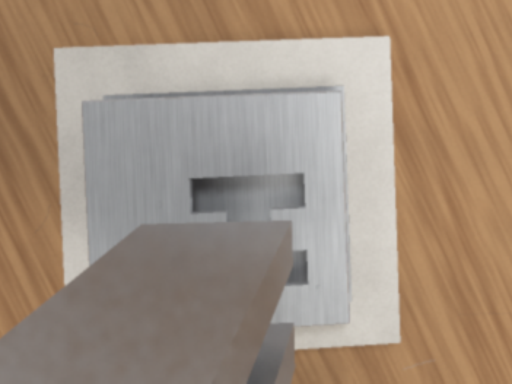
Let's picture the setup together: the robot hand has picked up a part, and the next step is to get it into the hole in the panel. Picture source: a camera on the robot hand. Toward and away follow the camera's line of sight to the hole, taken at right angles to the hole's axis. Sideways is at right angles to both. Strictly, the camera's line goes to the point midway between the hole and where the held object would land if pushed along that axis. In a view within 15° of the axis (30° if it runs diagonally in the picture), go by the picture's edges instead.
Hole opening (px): (249, 232)
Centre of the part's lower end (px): (218, 296)
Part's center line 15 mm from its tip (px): (192, 338)
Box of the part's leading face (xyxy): [142, 220, 294, 372]
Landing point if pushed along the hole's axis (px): (257, 228)

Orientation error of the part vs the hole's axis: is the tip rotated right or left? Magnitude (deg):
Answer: 1 degree right

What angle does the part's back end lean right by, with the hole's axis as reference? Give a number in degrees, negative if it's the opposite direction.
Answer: -1

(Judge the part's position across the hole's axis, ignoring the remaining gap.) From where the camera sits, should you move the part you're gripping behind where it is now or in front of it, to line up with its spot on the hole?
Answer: Behind

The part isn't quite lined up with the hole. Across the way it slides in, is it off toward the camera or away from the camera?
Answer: toward
